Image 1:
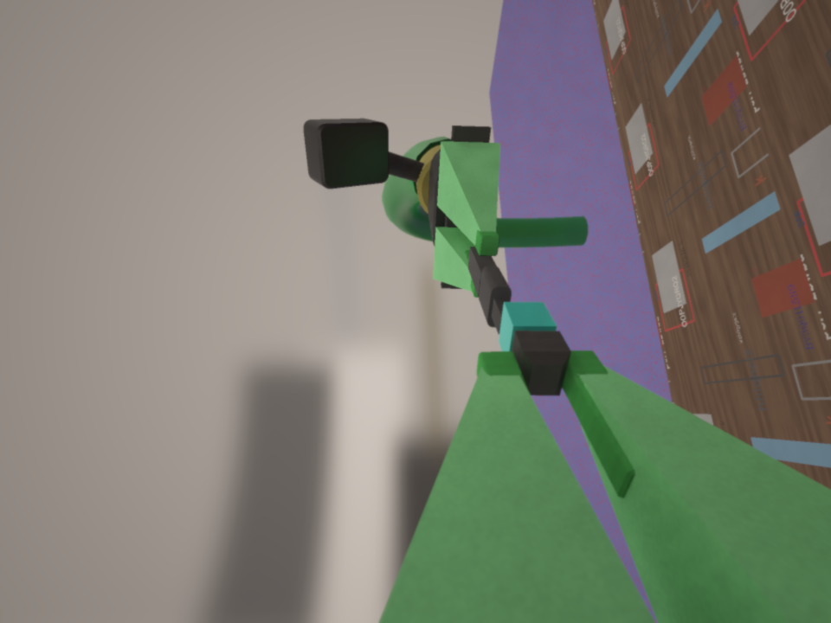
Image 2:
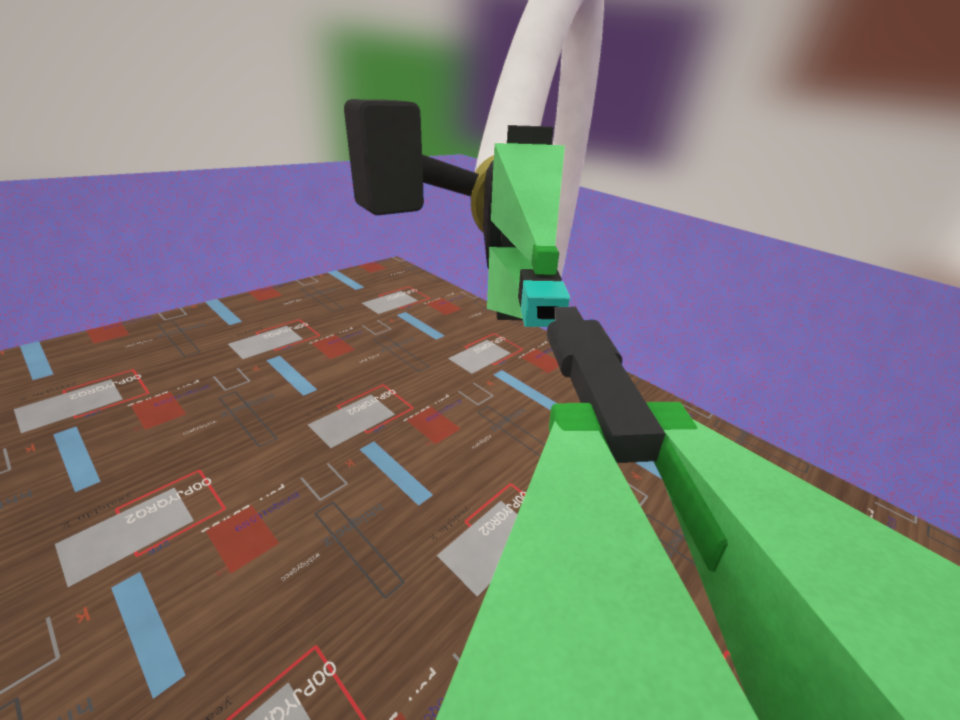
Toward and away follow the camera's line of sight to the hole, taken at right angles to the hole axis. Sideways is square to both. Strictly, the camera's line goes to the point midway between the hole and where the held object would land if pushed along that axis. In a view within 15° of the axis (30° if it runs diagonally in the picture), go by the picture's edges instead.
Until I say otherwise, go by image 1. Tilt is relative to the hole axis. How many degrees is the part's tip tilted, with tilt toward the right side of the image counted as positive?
2°
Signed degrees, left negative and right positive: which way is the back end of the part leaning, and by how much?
-2°
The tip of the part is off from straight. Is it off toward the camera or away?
toward
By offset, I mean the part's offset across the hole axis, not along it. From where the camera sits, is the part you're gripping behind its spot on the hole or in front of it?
Behind
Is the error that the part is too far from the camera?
Yes
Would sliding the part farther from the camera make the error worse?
Yes
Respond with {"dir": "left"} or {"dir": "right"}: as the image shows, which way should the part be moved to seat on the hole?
{"dir": "right"}
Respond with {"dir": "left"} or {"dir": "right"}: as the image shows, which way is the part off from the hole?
{"dir": "left"}
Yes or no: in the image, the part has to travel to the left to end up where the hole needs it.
No
